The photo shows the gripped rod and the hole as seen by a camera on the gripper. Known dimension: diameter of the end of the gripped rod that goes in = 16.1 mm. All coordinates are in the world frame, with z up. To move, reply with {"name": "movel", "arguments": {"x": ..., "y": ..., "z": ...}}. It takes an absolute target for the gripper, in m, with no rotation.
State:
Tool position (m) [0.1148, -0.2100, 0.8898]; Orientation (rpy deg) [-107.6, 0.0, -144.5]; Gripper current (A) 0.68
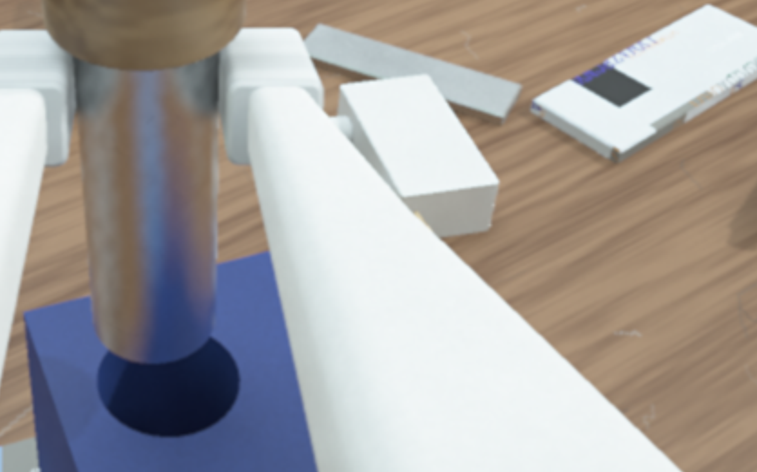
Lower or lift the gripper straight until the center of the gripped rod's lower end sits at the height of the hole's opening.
{"name": "movel", "arguments": {"x": 0.1148, "y": -0.2100, "z": 0.8789}}
